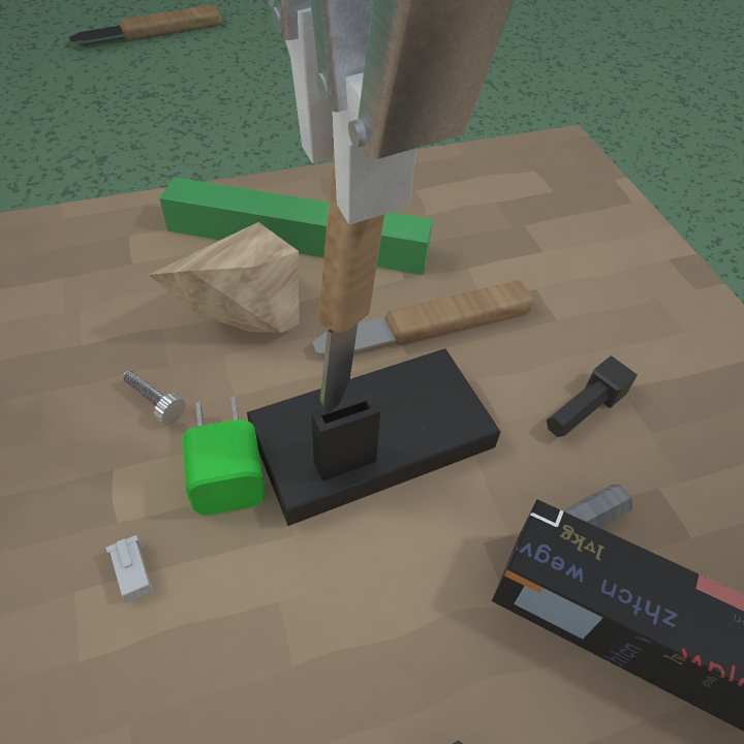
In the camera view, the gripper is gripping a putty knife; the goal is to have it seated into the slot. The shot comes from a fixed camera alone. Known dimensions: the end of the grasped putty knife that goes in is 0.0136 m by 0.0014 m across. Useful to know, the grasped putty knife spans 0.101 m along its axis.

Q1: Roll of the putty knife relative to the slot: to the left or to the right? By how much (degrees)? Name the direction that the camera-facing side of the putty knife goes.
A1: right, 31.6 degrees

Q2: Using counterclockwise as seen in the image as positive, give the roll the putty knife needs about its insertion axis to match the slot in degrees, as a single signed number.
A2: -31.6

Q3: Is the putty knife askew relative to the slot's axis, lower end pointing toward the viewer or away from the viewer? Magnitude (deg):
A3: toward, 10.3 degrees

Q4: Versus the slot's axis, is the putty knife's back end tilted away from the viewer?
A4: yes

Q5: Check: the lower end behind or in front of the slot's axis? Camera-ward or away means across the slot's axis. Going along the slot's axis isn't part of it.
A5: in front

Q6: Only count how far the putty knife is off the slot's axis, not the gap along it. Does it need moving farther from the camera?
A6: Yes.

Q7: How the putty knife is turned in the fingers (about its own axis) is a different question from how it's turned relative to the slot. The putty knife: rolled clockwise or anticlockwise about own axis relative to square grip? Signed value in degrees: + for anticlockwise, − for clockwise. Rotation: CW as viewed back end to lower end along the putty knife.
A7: 30.5

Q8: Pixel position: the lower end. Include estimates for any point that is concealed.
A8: (333, 408)

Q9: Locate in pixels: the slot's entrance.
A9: (345, 411)

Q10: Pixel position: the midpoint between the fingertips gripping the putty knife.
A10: (353, 174)

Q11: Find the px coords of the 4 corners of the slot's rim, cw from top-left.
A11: (321, 415), (366, 400), (370, 408), (325, 423)

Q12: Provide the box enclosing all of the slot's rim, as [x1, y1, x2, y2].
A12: [321, 400, 370, 423]

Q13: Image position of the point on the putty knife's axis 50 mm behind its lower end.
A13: (349, 271)

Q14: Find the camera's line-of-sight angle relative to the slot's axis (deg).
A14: 35.1 degrees

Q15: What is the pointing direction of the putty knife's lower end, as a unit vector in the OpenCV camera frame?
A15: [-0.13, 0.75, 0.65]

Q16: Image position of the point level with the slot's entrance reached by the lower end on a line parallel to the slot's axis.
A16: (333, 416)
